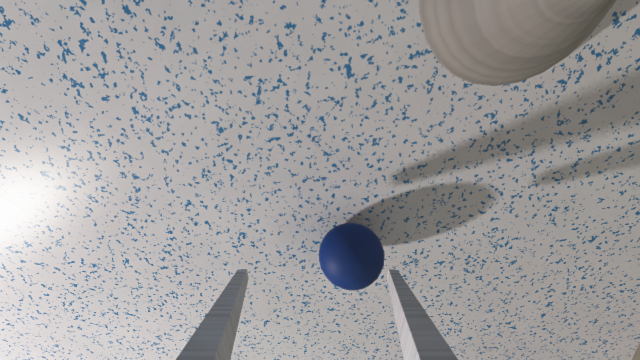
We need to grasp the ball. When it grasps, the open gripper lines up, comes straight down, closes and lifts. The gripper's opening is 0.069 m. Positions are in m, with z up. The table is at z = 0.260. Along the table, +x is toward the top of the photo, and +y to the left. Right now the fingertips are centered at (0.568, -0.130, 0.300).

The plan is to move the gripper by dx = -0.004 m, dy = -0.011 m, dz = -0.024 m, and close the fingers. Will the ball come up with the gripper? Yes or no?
Yes
